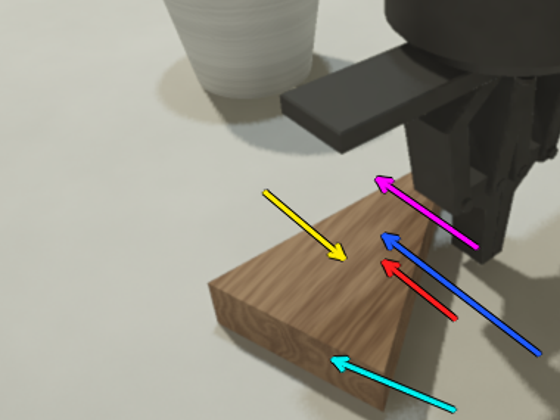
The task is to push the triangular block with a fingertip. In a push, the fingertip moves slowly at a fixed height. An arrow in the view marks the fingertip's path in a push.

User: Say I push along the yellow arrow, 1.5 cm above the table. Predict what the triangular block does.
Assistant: It slides along with almost no turn.
